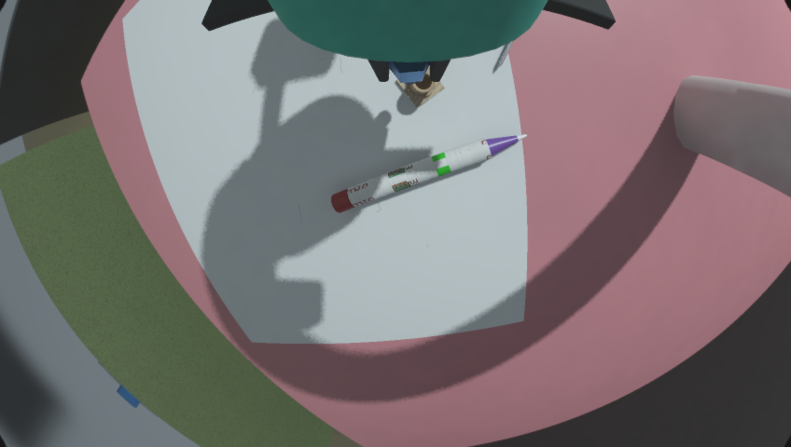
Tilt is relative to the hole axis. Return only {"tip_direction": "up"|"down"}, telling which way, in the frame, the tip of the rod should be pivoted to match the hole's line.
{"tip_direction": "up"}
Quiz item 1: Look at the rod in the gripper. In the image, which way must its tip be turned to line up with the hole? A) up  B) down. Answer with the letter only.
A
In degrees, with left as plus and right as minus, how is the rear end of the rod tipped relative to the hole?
+3°
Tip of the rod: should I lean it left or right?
Left.
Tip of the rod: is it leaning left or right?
Right.
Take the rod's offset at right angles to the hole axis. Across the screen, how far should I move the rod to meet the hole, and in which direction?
9 mm to the right
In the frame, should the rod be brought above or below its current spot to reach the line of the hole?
Below
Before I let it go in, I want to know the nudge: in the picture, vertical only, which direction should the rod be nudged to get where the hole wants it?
Down
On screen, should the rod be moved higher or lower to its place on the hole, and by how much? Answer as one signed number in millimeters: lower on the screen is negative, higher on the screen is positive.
-1 mm
